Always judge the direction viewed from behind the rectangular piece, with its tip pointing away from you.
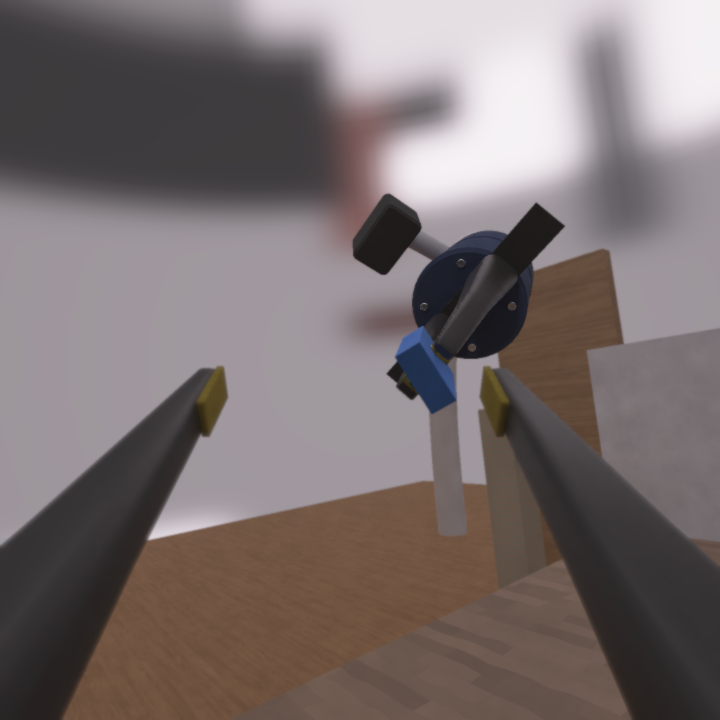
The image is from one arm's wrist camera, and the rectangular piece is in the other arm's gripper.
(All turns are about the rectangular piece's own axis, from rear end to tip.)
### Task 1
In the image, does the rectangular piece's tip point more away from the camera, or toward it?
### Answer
toward
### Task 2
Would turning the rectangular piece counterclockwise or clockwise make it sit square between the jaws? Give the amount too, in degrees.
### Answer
19 degrees clockwise
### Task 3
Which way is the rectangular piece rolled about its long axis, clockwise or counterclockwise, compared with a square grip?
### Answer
counterclockwise
